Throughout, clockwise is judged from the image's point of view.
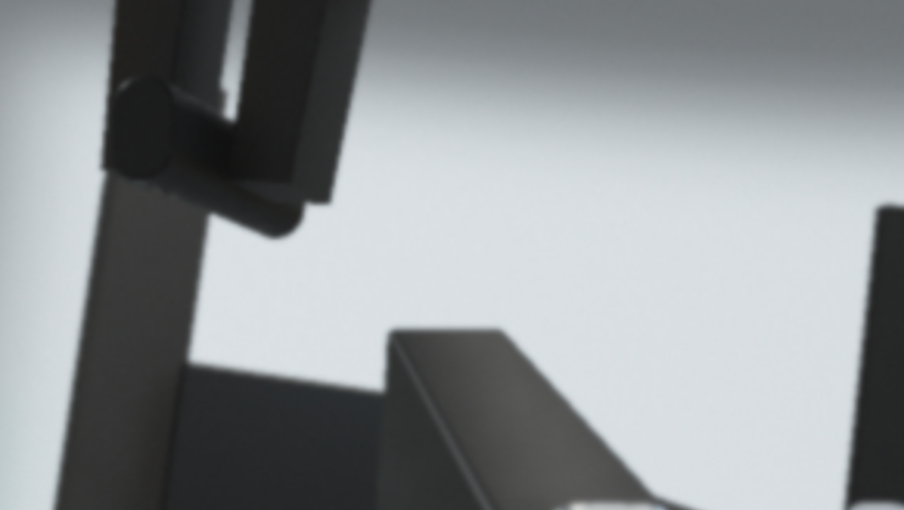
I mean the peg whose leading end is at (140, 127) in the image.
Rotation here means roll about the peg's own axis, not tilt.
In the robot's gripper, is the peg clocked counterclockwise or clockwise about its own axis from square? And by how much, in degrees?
Counterclockwise, 9°
